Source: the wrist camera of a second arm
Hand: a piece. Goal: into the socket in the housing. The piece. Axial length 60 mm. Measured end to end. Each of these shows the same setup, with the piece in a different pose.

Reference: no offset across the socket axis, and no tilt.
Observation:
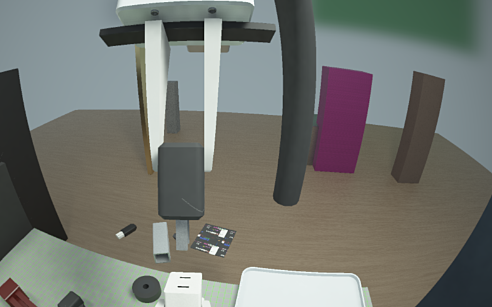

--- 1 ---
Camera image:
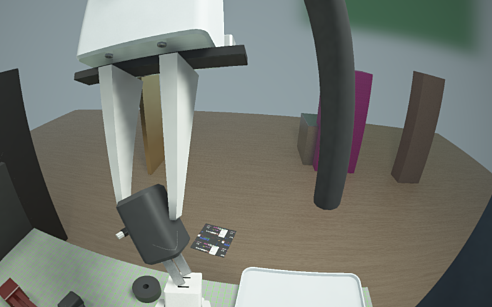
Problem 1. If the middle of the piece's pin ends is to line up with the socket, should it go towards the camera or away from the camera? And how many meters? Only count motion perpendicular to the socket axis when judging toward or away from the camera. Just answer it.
Towards, 0.0002 m

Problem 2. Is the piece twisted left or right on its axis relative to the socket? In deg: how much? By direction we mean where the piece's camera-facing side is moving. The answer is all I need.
Left, 14.5°

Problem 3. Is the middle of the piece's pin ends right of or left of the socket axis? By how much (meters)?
Right, 0.0002 m
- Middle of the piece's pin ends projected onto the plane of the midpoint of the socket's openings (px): (184, 282)
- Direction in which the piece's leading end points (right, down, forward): [0.44, 0.89, -0.08]

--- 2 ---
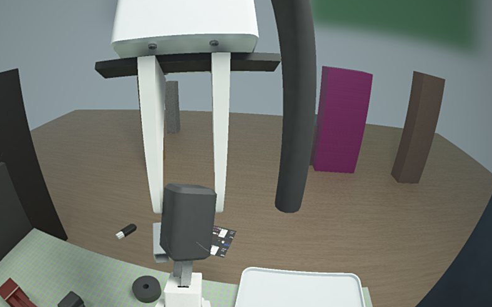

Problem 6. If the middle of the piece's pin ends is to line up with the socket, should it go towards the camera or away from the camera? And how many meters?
Towards, 0.0005 m

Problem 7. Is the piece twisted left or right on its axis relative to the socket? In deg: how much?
Right, 27.0°

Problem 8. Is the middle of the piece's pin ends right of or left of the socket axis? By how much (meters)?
Left, 0.0016 m
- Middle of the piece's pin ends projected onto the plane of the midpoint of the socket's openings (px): (181, 281)
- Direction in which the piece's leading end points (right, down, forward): [-0.10, 0.99, -0.08]
